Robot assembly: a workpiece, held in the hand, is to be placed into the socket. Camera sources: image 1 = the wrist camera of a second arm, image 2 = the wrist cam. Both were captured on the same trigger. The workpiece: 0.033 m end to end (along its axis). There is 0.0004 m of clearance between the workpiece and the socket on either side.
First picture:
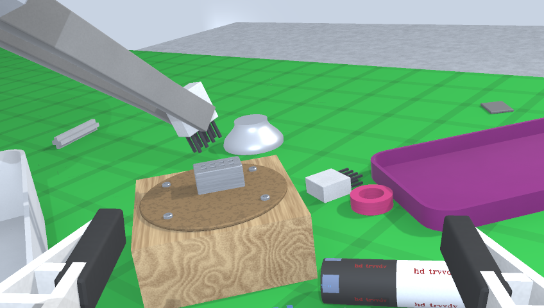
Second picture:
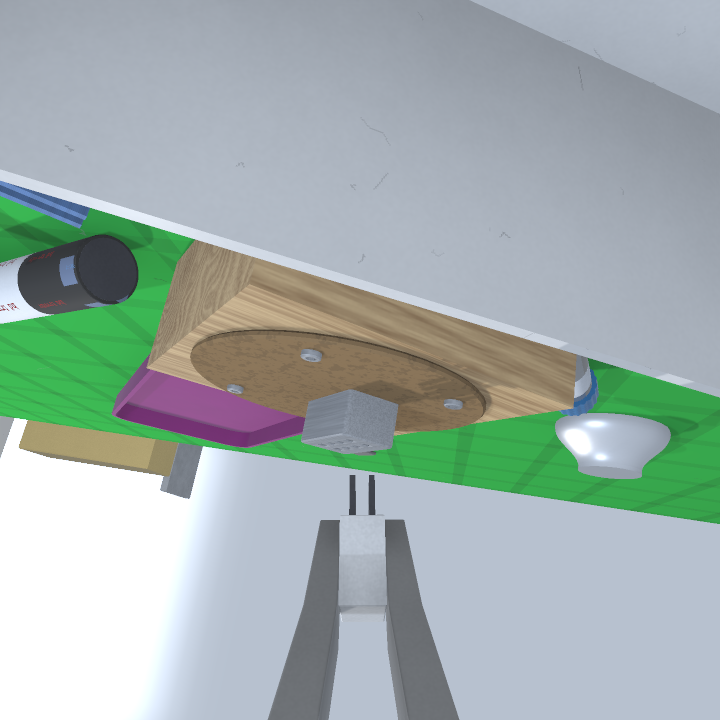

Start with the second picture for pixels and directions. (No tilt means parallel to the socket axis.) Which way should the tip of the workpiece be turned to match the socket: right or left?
Right

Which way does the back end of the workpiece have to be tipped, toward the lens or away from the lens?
Away from the lens

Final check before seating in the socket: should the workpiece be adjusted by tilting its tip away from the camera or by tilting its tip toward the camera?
It should be adjusted by tilting its tip 14° toward the camera.

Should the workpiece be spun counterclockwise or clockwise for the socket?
Clockwise

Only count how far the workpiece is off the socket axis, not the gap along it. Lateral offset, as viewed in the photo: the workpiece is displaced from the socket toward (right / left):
Right

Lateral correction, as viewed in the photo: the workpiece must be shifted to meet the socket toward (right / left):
Left

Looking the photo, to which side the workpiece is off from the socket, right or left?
Right
